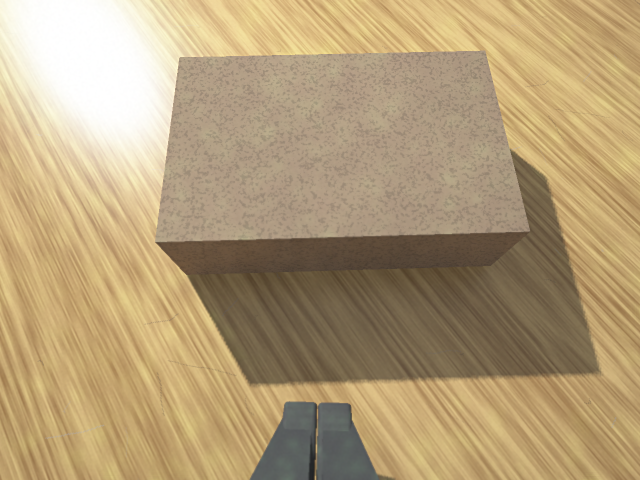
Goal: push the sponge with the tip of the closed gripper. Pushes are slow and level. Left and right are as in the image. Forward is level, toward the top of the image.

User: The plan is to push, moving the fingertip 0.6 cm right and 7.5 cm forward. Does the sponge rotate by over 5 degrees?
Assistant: No

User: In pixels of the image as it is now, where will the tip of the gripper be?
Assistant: [335, 159]

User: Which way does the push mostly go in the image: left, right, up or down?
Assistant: up

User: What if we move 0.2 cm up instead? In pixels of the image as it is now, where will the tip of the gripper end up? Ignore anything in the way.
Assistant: [317, 414]

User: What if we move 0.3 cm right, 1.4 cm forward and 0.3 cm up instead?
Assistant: [330, 356]

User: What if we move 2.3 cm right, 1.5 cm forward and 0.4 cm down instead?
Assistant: [401, 357]

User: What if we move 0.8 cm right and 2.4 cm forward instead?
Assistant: [348, 318]
